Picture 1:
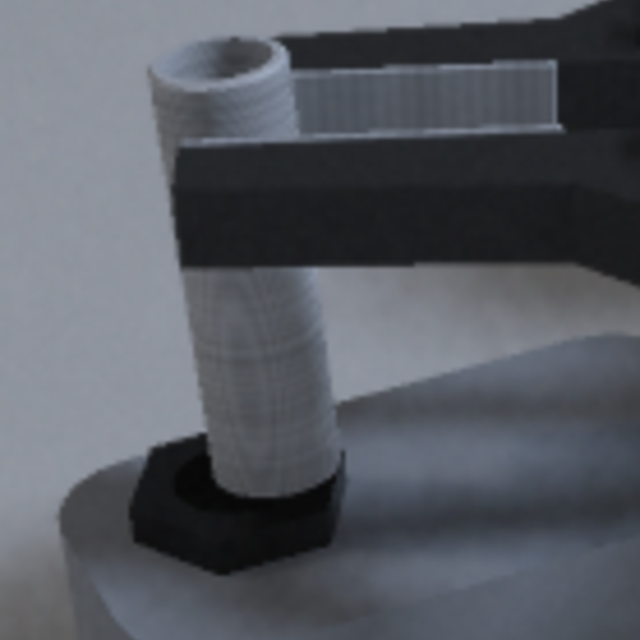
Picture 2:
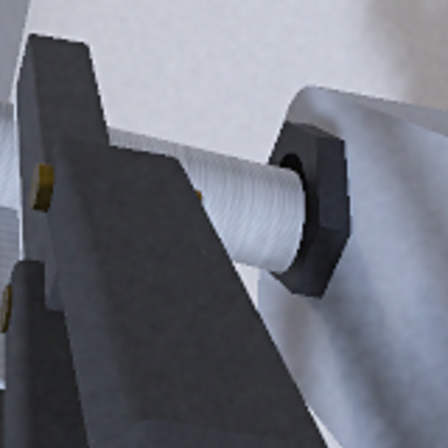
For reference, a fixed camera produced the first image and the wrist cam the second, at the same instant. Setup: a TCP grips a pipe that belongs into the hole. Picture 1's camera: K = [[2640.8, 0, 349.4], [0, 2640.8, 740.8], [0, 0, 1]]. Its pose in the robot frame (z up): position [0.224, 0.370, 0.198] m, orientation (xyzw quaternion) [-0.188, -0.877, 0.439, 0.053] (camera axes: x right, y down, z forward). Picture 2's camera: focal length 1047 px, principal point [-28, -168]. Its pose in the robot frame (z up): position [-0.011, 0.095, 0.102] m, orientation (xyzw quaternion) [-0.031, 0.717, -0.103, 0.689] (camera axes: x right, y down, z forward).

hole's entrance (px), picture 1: [237, 478]
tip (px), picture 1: [276, 464]
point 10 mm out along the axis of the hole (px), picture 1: [228, 401]
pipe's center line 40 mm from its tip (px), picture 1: [227, 129]
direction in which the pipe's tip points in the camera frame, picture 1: [0.11, 0.81, 0.58]
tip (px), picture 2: [284, 220]
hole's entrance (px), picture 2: [287, 202]
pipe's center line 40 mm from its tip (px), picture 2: [20, 157]
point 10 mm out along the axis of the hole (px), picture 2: [223, 190]
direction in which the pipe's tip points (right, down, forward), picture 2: [0.97, 0.24, 0.00]
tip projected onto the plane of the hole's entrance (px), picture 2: [295, 222]
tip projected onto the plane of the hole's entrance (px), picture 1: [278, 476]
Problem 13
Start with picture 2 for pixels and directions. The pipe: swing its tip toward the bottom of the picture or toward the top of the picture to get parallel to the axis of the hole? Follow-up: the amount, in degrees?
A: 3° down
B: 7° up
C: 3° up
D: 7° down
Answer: C
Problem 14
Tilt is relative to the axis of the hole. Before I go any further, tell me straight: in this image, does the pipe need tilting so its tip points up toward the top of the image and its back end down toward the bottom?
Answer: Yes
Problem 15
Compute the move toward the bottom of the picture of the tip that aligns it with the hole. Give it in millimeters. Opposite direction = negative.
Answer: -2.7
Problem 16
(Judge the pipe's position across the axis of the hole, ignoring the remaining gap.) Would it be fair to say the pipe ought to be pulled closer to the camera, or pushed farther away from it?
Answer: pushed
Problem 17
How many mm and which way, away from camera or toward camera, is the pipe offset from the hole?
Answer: 3.8 mm toward the camera.
